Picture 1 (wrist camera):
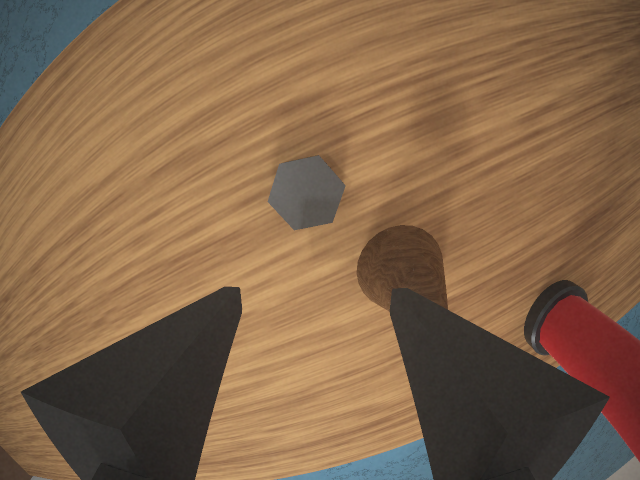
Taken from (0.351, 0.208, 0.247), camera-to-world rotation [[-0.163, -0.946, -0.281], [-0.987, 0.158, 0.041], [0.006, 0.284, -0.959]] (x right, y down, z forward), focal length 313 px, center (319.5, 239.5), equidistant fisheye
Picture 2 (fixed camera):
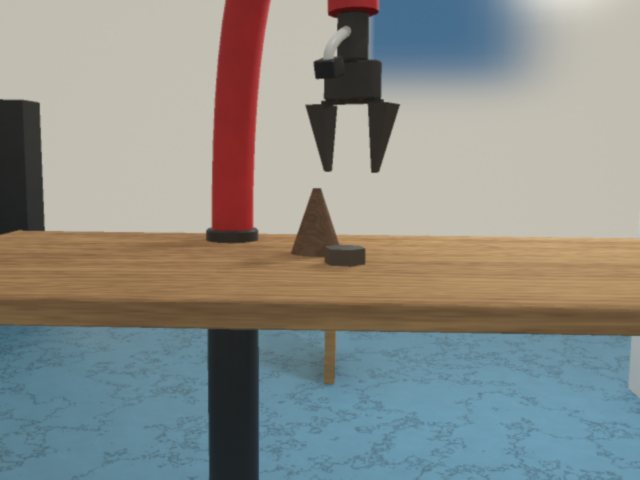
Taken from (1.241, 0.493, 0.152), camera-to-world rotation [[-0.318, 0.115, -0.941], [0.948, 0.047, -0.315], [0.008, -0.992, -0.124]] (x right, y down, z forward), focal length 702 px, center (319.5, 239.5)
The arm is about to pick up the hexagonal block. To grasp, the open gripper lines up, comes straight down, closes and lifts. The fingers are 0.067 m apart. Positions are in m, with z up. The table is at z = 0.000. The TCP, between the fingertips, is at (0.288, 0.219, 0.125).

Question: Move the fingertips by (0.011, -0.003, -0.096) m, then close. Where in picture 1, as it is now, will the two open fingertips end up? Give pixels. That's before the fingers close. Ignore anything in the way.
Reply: (272, 223) and (364, 224)

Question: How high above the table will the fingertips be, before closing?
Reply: 0.029 m

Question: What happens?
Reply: The fingers miss it, and close on air.

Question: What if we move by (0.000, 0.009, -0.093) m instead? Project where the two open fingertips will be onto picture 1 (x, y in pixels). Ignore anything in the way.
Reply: (258, 242) and (350, 242)

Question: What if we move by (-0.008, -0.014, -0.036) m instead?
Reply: (283, 279) and (402, 280)
